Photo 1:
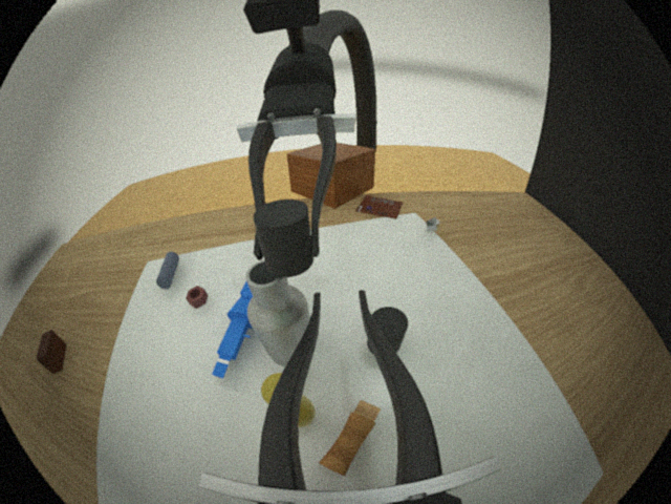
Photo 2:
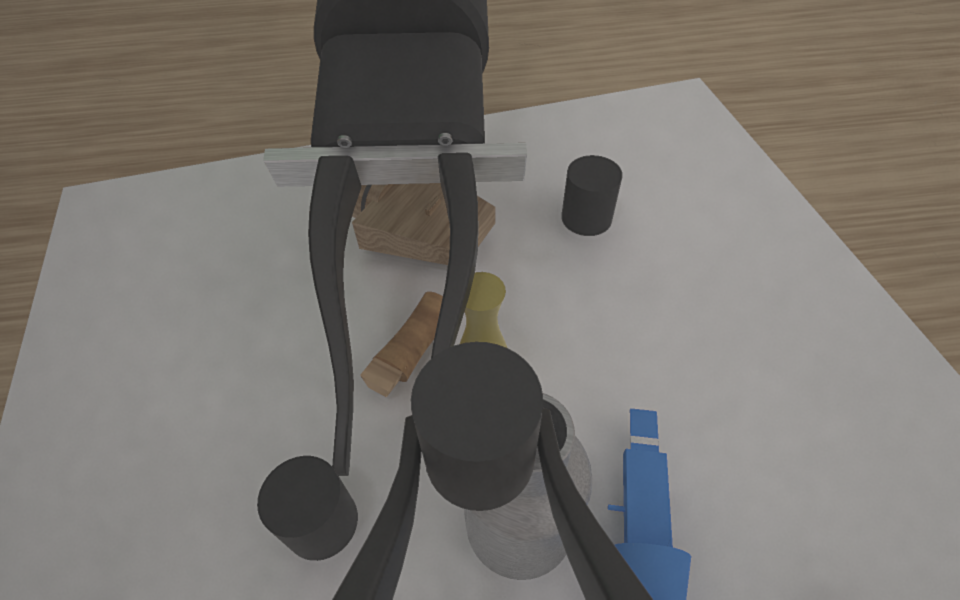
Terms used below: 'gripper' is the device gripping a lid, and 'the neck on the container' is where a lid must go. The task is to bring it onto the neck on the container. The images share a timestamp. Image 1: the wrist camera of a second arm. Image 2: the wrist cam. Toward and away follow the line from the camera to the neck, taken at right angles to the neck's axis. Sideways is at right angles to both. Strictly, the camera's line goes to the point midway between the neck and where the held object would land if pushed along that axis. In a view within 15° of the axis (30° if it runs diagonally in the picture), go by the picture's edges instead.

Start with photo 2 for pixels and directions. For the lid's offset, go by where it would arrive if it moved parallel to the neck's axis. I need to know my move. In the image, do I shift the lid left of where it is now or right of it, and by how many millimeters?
Right of it, 12 mm

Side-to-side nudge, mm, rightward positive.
12 mm

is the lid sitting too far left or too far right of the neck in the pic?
too far left

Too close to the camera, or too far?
Too close.

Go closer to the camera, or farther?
Farther.
